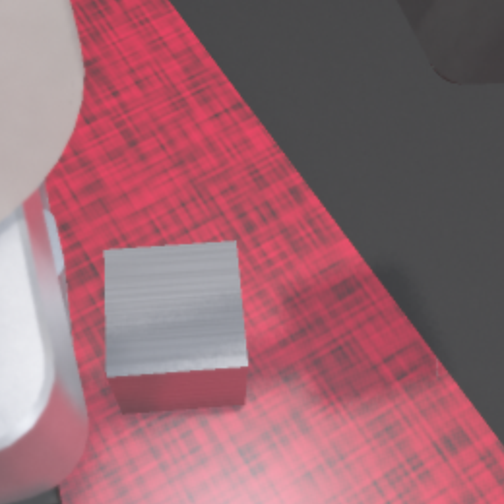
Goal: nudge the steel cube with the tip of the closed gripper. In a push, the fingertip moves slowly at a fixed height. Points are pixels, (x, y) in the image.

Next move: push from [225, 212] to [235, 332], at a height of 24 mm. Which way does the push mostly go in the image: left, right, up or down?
down

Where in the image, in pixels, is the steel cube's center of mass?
[177, 330]

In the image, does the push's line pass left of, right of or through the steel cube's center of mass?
Right of it

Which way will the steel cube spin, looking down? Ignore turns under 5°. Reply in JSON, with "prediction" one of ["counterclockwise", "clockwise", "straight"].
{"prediction": "clockwise"}
